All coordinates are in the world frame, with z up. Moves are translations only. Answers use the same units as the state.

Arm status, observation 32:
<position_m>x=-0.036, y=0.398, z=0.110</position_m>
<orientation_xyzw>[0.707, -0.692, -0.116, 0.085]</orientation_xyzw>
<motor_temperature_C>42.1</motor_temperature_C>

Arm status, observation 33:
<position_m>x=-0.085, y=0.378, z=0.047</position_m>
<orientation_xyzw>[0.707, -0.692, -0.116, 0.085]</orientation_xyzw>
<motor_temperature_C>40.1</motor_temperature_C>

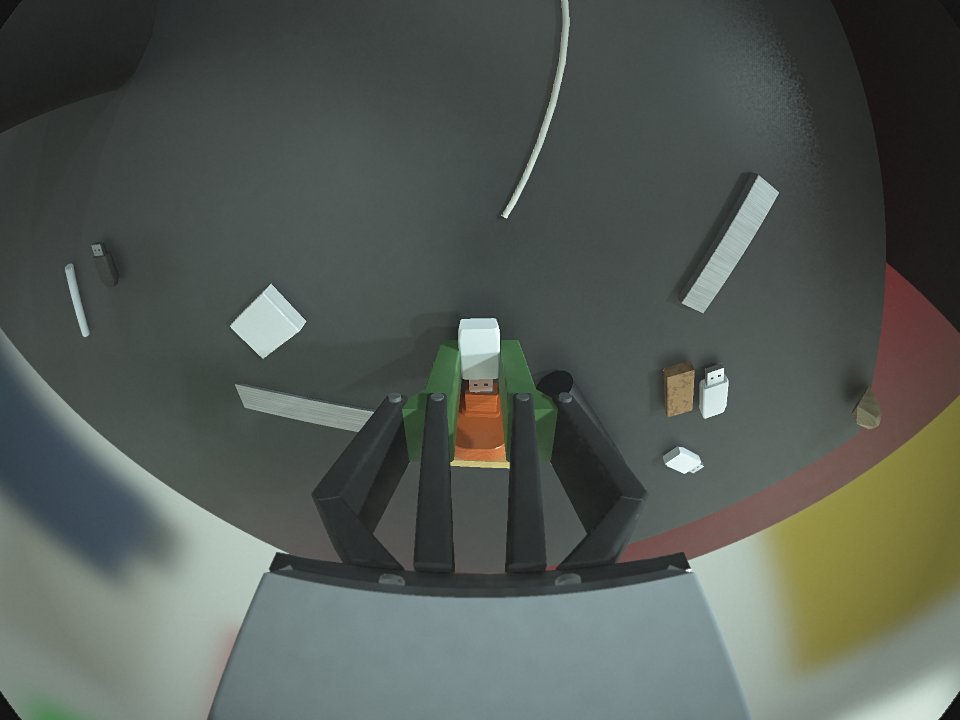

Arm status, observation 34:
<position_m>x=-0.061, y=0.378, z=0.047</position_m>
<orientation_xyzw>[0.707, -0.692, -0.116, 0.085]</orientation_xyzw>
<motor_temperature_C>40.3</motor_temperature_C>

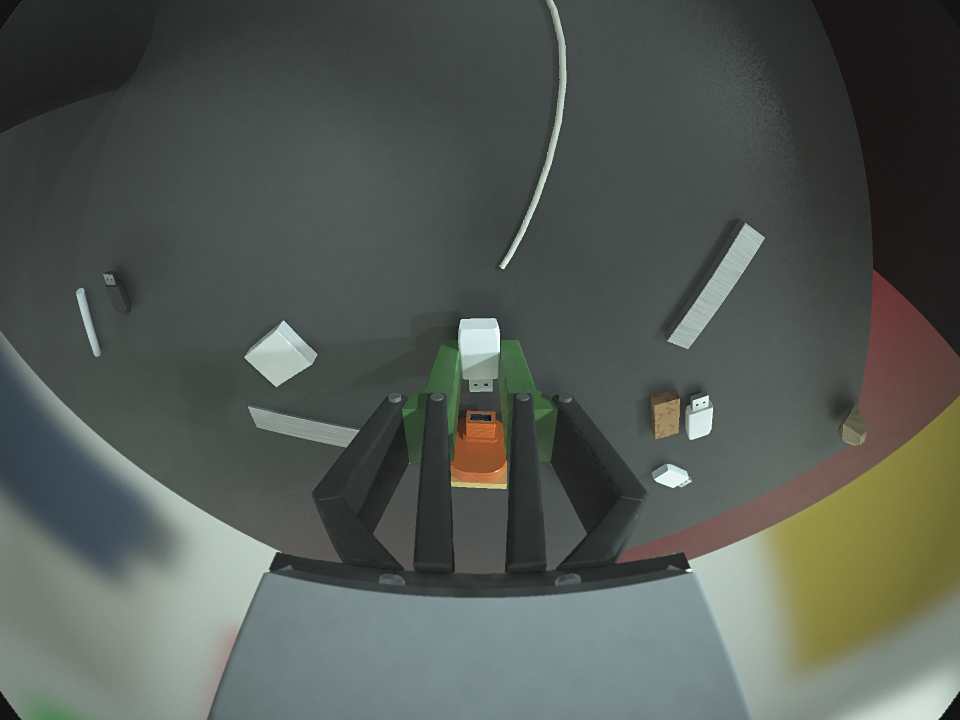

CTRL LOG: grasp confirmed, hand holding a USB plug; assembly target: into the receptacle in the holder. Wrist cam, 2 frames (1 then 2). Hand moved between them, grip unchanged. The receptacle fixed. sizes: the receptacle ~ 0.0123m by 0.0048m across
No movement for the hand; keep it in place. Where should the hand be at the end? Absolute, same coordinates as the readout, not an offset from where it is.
x=-0.061, y=0.378, z=0.047

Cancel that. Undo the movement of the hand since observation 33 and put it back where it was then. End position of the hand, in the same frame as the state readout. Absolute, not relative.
x=-0.085, y=0.378, z=0.047
